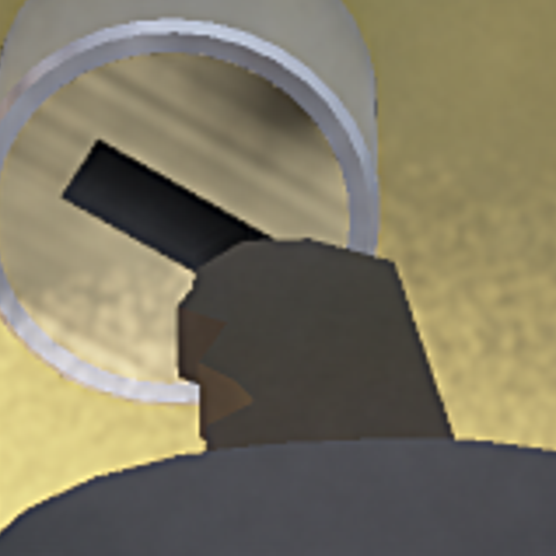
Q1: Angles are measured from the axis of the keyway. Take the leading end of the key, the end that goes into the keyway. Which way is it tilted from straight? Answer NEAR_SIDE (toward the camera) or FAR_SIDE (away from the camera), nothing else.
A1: FAR_SIDE
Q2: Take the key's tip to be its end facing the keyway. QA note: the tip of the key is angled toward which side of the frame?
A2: Left
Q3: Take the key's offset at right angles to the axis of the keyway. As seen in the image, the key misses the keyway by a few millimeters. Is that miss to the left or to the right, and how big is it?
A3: To the right, 4 mm
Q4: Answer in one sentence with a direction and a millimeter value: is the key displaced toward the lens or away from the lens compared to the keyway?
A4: It is displaced 1 mm toward the lens.
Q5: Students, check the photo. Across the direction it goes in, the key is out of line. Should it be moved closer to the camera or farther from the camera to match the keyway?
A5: Farther
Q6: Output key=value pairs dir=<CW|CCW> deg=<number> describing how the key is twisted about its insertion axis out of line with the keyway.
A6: dir=CCW deg=32
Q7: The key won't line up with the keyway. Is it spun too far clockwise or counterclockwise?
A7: It's spun 32° too far counterclockwise.
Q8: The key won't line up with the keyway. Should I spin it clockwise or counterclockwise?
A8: Spin it 32° clockwise.
